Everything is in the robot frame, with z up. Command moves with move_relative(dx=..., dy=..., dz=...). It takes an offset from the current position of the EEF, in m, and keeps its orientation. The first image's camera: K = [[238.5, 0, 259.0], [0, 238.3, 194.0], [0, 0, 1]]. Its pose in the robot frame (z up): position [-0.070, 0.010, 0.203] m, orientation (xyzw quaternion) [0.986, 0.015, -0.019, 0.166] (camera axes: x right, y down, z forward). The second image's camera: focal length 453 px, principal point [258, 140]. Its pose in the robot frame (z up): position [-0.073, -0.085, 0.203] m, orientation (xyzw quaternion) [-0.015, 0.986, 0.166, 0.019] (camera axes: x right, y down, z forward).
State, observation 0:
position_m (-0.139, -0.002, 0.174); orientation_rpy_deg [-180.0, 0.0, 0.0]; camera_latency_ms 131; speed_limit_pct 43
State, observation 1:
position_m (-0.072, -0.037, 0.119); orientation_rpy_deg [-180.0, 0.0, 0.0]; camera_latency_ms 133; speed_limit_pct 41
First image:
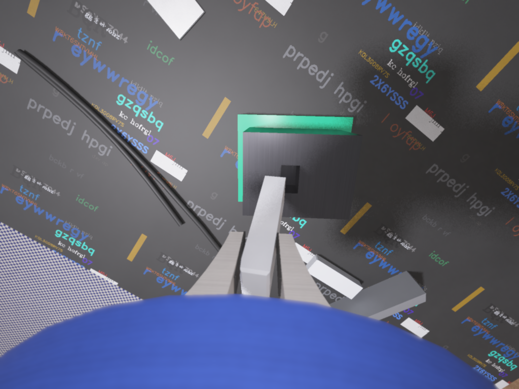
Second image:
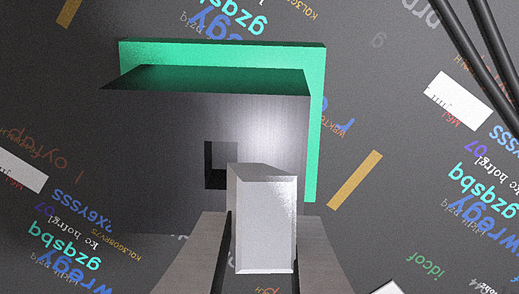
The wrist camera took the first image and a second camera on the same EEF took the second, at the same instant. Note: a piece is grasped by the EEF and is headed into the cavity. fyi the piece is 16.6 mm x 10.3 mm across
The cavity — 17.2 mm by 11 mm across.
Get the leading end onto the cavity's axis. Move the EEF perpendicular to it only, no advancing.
move_relative(dx=0.009, dy=0.000, dz=0.000)
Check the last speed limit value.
41%
